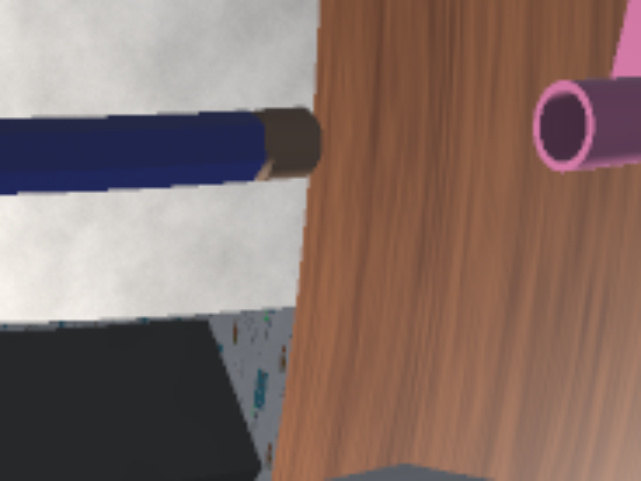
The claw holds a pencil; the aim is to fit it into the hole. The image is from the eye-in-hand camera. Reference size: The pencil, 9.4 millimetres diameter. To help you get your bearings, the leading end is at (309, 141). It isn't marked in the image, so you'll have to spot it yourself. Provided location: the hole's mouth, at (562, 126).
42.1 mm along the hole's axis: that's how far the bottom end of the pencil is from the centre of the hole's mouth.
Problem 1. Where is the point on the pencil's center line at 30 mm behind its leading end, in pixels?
(95, 153)
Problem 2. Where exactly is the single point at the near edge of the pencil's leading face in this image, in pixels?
(323, 141)
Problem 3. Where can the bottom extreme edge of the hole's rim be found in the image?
(563, 162)
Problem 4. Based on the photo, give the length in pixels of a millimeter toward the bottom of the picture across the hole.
6.9
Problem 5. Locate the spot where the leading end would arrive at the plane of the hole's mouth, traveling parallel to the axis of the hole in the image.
(540, 129)
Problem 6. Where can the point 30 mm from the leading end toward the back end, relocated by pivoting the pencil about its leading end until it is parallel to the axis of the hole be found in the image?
(98, 144)
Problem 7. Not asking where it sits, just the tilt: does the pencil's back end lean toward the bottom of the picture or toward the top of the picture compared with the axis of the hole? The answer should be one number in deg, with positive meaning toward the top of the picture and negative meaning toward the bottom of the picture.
-2.2
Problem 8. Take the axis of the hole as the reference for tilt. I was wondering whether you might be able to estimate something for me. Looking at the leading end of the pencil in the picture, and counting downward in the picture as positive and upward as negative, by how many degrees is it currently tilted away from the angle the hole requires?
-2.2°
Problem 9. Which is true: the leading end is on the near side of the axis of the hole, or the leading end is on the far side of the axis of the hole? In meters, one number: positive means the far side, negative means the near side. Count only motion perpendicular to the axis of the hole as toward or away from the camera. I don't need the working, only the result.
0.0051
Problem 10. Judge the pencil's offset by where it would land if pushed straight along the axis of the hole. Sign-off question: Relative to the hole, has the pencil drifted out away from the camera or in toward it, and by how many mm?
Out away from the camera, 5.1 mm
